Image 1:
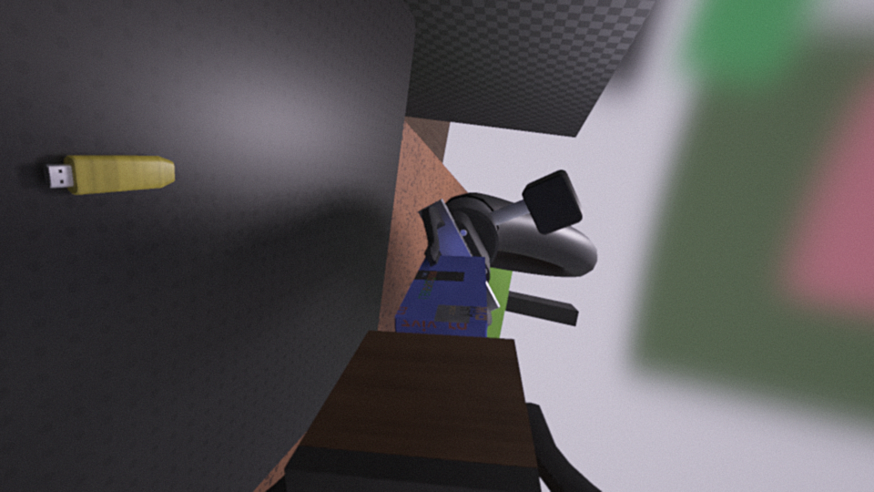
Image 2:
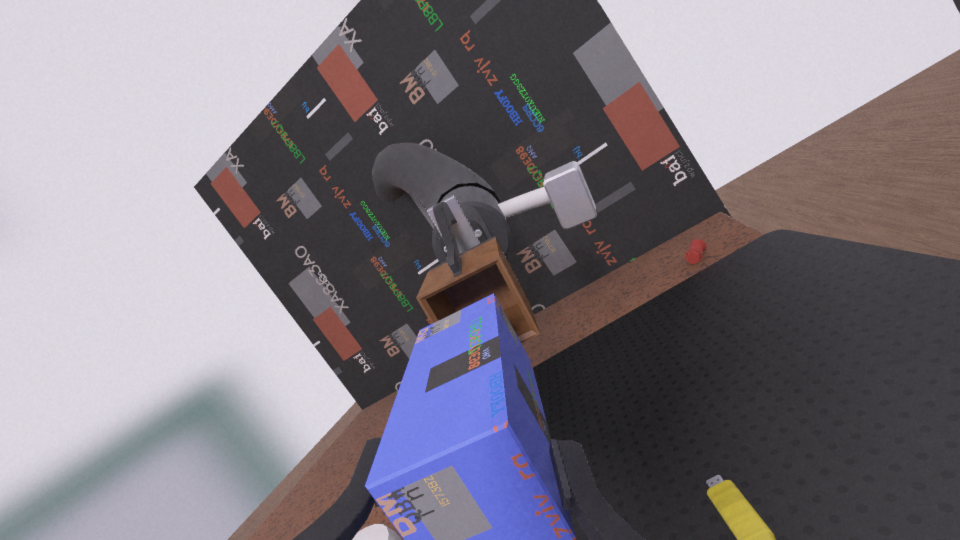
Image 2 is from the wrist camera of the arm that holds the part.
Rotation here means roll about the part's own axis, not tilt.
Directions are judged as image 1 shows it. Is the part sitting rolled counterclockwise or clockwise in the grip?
Clockwise
